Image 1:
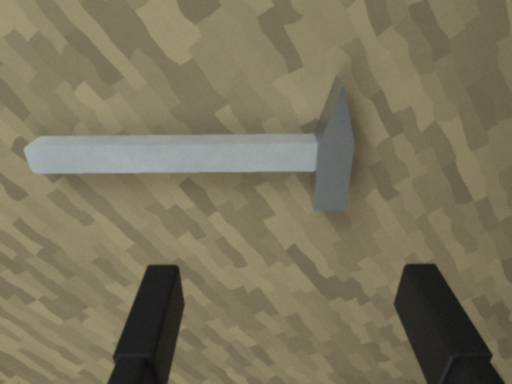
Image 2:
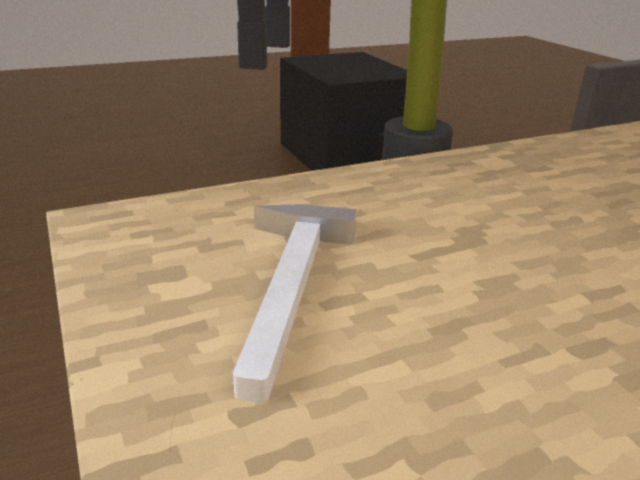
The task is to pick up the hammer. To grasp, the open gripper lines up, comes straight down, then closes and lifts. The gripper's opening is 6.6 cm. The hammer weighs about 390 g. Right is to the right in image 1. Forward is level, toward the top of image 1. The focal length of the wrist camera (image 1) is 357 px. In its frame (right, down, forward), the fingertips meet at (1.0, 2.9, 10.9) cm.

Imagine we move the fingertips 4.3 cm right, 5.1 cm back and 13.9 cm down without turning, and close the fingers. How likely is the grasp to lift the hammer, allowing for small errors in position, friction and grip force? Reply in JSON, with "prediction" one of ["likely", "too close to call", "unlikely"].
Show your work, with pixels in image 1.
Open fingertips: (284, 194) and (376, 194)
Their height above the table: 3.0 cm
Way in: clear.
Between the pads: nothing. They close 0.6 cm short of it.
Answer: {"prediction": "unlikely"}

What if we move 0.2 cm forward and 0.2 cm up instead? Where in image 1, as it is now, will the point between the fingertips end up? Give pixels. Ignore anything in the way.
(291, 285)

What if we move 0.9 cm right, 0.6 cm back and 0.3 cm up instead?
(319, 307)

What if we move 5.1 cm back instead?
(283, 382)

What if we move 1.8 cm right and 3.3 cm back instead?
(337, 352)
